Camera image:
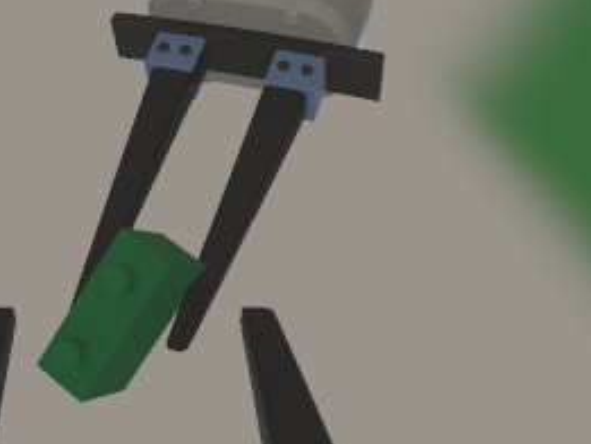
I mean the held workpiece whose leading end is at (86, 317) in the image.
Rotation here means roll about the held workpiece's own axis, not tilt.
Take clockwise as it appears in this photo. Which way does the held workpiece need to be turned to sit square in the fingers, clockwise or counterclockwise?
counterclockwise
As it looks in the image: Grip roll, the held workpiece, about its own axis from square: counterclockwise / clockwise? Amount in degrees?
clockwise, 22°
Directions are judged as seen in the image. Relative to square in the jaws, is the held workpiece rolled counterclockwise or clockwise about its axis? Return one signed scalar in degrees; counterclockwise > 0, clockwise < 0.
-22
